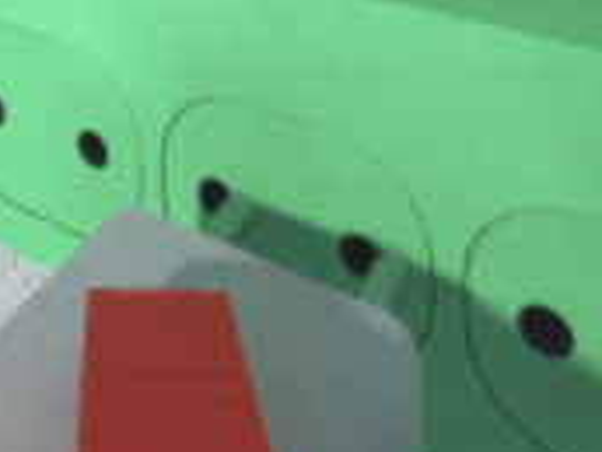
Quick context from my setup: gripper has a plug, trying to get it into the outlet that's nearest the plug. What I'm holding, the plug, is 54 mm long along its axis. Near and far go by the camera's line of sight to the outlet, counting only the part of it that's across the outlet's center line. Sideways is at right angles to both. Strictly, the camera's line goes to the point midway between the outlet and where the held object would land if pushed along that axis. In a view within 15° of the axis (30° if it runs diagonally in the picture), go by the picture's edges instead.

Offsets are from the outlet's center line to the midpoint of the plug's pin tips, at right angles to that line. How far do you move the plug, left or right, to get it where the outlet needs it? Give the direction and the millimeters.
3 mm left
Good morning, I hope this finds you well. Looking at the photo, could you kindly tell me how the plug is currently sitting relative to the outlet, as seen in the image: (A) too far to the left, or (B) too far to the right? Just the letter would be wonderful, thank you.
B
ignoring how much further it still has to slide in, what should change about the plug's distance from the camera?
make it farther
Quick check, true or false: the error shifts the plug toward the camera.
True
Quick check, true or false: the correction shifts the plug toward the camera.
False
